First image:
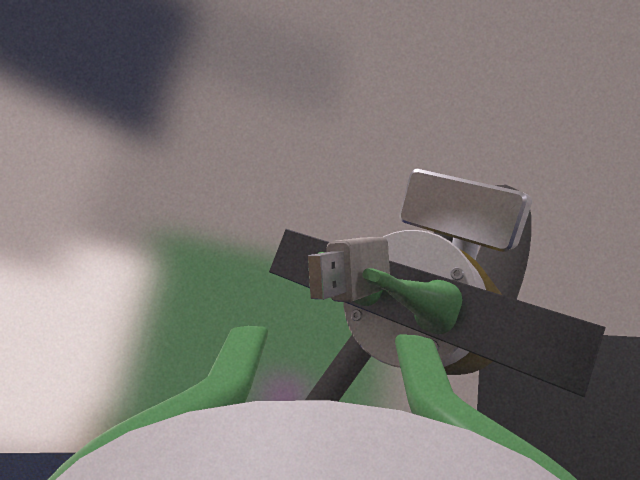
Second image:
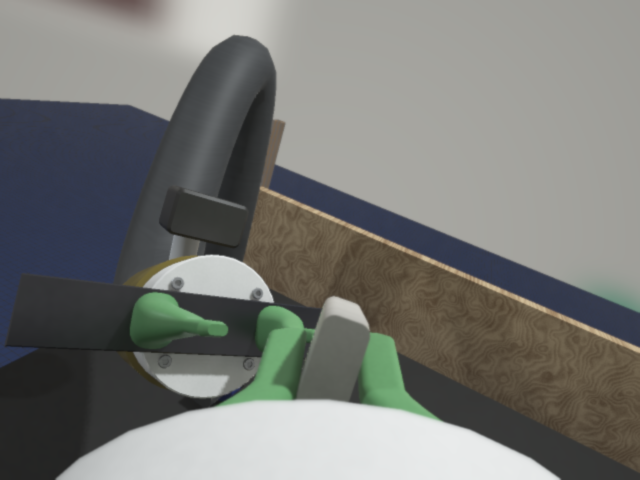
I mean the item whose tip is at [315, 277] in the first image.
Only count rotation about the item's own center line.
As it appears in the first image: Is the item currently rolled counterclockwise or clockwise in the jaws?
Counterclockwise

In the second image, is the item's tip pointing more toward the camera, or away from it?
Away

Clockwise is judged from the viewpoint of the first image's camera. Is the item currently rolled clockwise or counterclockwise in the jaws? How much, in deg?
Counterclockwise, 16°

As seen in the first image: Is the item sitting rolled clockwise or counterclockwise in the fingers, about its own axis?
Counterclockwise
